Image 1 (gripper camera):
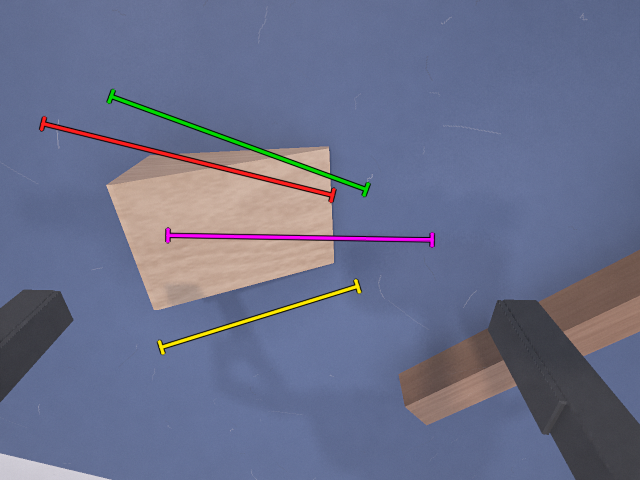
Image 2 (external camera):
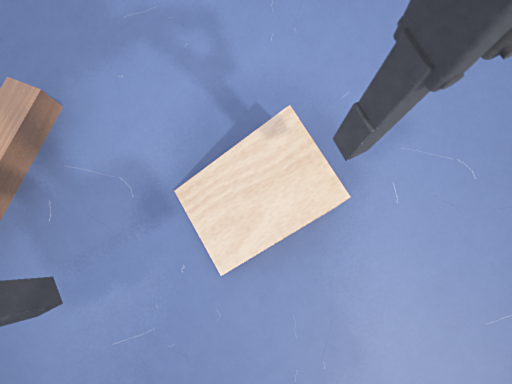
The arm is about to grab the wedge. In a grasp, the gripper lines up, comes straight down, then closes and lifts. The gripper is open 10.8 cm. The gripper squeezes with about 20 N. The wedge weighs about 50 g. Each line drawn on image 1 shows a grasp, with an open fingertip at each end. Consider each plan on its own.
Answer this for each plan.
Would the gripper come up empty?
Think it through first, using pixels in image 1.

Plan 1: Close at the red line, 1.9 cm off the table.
Open fingertips: (42, 123) and (332, 195)
Way in: clear.
The fingers overlap it by 0.9 cm from their tips.
They meet a corner or a slope.
That's too steep for friction to hold.
Answer: Yes

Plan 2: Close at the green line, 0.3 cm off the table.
Open fingertips: (111, 96) and (366, 189)
Way in: clear.
The fingers overlap it by 1.7 cm from their tips.
They meet a corner or a slope.
That's too steep for friction to hold.
Answer: Yes
